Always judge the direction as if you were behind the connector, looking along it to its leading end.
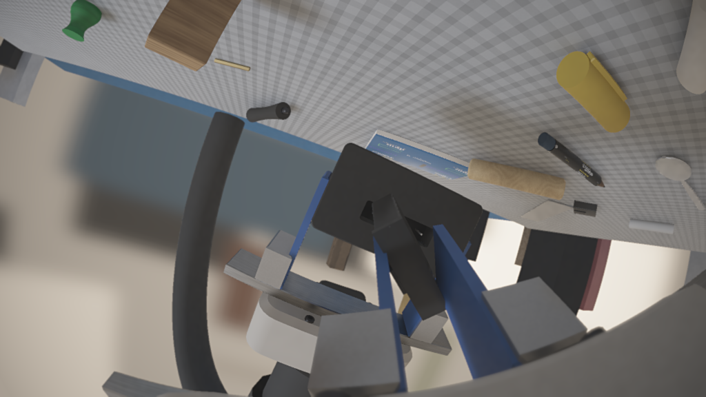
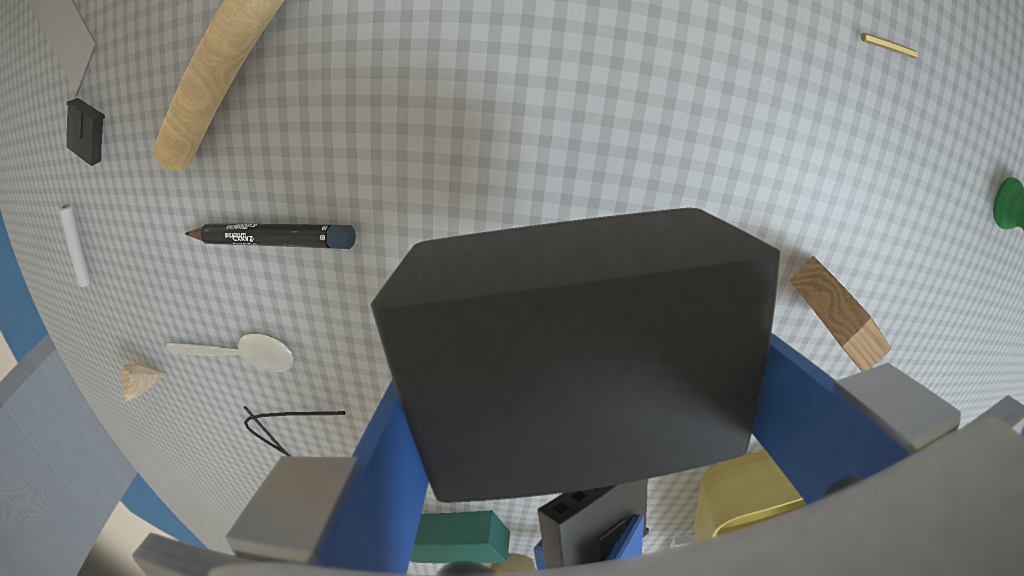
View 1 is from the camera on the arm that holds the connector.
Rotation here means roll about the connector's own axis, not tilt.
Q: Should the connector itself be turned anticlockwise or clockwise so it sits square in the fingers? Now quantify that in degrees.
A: 20° clockwise
